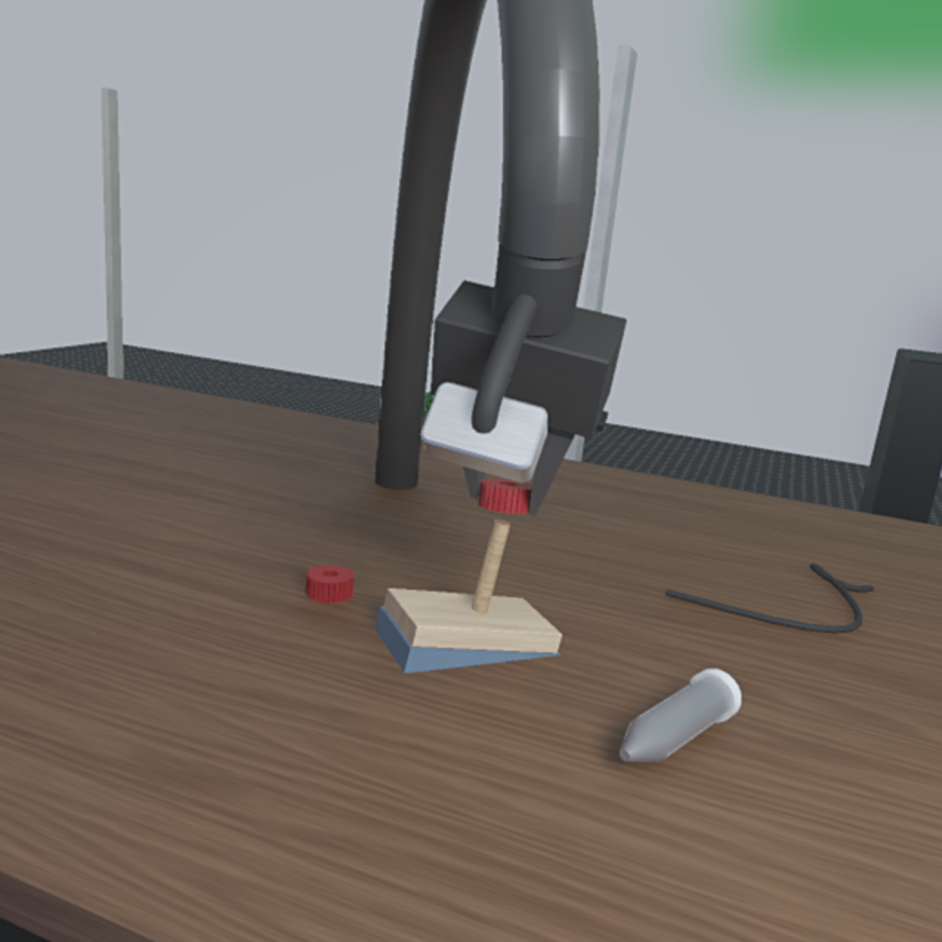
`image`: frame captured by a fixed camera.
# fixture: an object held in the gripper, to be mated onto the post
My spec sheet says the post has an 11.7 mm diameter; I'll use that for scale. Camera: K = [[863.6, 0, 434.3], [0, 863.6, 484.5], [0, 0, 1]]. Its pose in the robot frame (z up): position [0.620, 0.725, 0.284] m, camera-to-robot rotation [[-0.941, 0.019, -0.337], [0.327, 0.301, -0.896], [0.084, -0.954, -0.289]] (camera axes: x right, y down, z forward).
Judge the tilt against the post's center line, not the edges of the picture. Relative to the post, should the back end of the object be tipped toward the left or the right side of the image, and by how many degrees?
Toward the right side, 8 degrees

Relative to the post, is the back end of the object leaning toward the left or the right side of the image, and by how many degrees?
Toward the left side, 8 degrees

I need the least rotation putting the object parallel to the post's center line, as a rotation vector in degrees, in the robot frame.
[-5, -6, -1]

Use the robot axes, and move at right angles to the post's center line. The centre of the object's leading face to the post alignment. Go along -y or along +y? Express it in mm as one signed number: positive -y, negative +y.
2.8

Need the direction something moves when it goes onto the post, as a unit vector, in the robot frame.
[0.15, 0.01, -0.99]

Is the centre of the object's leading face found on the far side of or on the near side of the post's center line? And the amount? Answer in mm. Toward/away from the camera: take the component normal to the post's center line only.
Can't tell exactly from this view: probably between 15.0 mm to the near side and 2.0 mm to the far side. I'd look again from closer, or from another side.

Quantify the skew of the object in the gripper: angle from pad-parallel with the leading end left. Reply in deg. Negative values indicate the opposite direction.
-8

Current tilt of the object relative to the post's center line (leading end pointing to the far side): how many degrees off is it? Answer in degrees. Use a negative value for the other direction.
-1

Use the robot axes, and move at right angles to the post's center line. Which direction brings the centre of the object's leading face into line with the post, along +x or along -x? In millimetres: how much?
-x, 2.3 mm
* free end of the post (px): [502, 522]
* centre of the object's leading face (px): [505, 507]
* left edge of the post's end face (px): [493, 520]
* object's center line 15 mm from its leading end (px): [507, 486]
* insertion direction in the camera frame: [-0.23, 0.95, 0.23]
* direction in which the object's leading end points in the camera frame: [-0.10, 0.98, 0.19]
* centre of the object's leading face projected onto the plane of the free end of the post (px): [500, 523]
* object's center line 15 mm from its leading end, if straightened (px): [510, 486]
